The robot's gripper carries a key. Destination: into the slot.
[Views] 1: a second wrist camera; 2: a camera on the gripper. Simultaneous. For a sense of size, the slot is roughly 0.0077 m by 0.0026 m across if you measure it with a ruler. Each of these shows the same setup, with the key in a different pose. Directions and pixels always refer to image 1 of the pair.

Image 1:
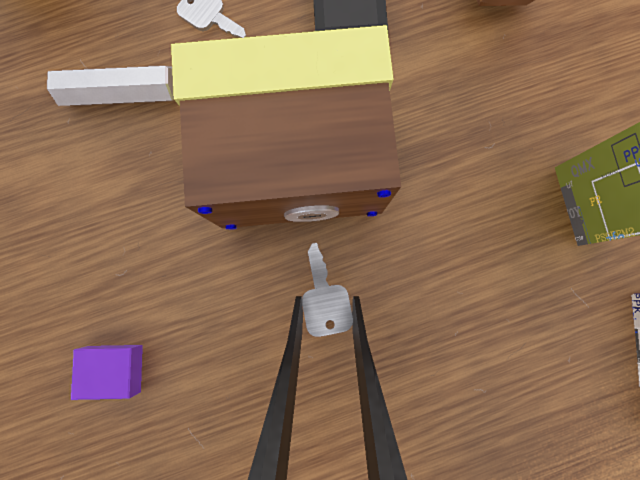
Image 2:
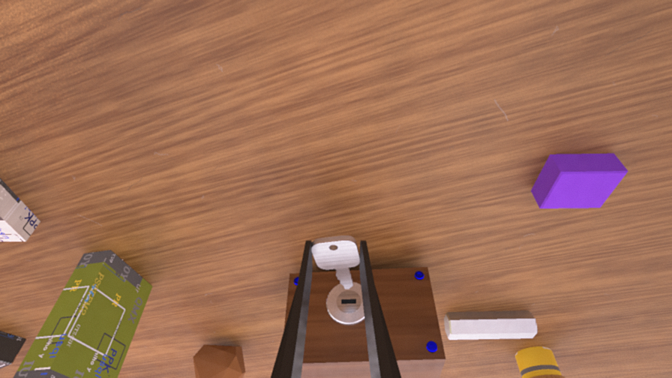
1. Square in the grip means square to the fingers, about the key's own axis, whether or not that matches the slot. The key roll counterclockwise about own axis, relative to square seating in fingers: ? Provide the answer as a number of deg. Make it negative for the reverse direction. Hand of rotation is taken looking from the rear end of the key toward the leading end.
-0.5
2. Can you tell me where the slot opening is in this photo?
[312, 216]
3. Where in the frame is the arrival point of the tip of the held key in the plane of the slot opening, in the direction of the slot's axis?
[312, 217]

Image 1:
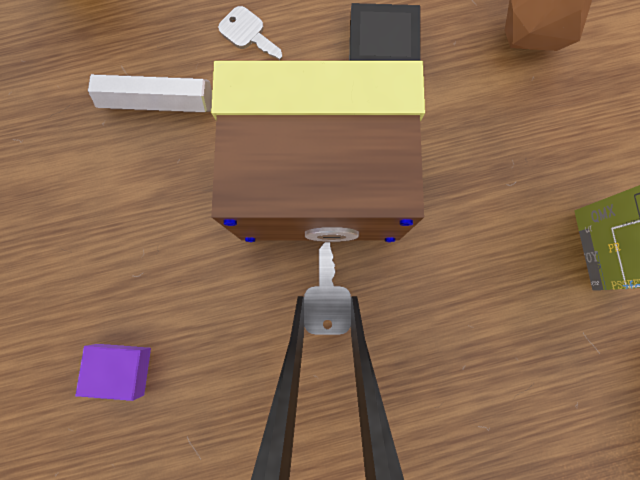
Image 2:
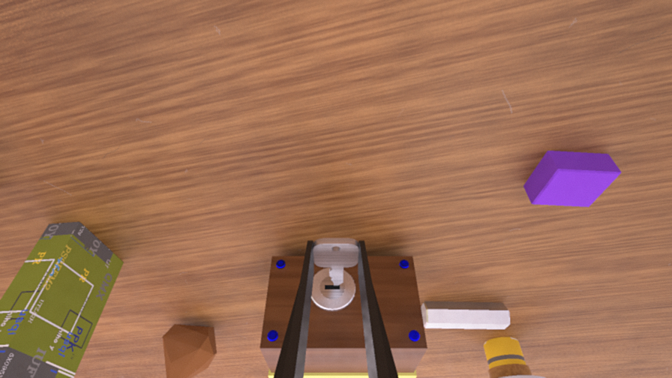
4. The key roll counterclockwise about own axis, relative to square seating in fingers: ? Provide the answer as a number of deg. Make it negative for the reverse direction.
0.0
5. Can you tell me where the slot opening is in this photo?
[331, 237]
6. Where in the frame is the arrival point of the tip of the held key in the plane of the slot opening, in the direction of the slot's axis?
[327, 237]

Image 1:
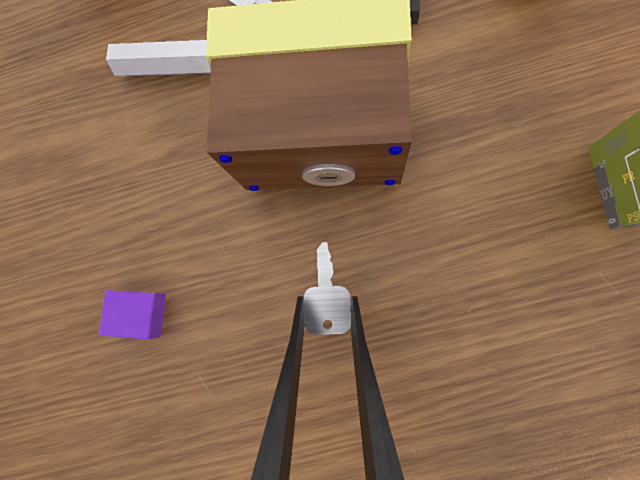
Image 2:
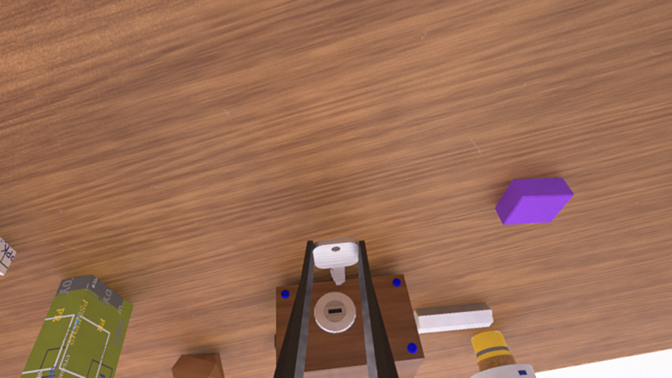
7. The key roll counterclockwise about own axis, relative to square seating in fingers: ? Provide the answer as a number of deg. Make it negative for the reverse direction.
6.1
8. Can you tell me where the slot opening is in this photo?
[328, 177]
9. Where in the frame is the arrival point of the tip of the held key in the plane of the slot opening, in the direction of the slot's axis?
[324, 179]

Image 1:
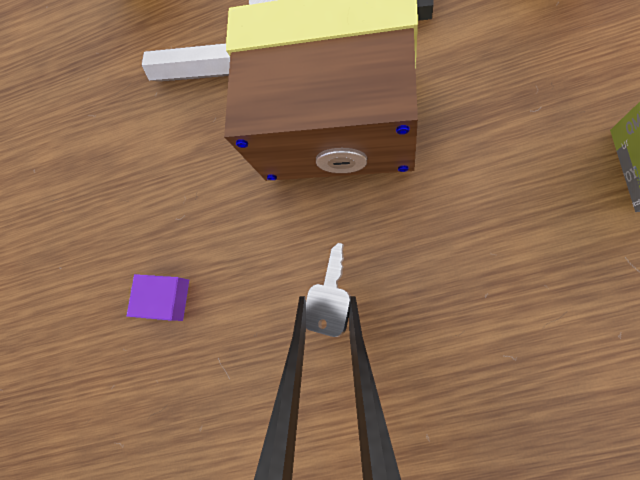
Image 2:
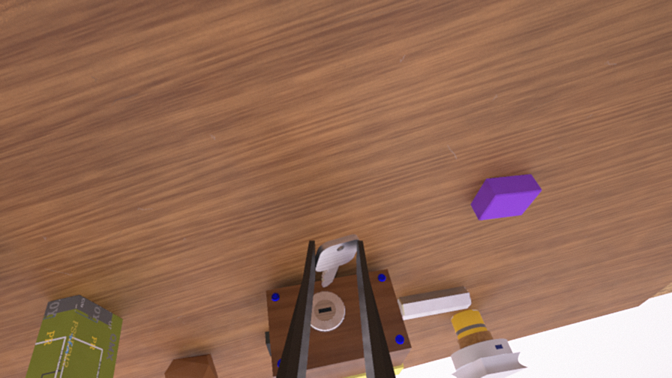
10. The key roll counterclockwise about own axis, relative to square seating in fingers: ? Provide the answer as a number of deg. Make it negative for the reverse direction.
26.3
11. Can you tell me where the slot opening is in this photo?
[341, 163]
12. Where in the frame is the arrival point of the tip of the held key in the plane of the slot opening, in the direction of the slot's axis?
[341, 162]
